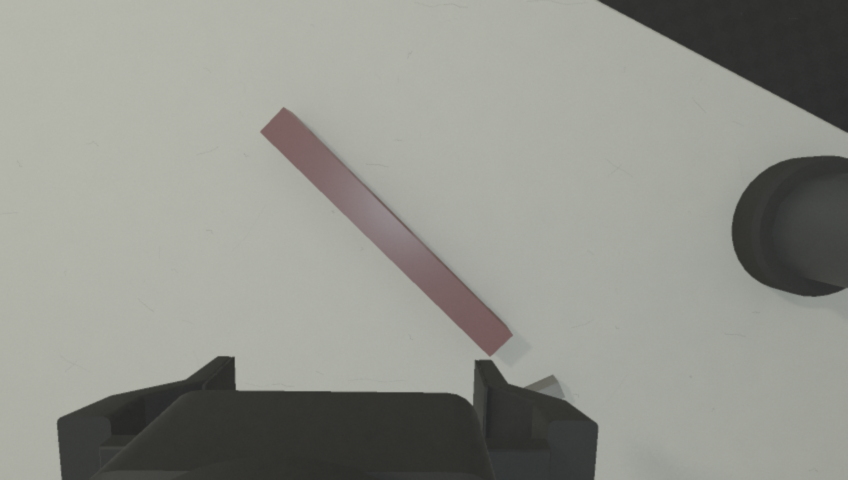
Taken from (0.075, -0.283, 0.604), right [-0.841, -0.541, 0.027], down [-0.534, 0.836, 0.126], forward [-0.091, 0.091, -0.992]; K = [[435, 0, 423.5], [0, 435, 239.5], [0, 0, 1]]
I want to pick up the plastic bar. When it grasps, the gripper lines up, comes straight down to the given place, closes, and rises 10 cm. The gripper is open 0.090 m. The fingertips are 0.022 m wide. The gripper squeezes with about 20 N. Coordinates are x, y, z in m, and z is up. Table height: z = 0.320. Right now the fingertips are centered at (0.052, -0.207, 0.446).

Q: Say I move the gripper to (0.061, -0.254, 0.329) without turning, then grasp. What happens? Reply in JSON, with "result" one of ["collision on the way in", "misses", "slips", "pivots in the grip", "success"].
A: {"result": "success"}

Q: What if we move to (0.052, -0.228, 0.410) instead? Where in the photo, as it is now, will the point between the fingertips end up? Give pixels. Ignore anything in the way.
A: (389, 312)

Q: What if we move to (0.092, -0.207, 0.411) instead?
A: (289, 304)

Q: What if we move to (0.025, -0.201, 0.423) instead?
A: (408, 404)

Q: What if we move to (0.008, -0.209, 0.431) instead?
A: (451, 418)

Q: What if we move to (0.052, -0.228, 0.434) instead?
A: (387, 329)

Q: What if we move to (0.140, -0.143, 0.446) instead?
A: (66, 404)

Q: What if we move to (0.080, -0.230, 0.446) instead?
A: (322, 297)
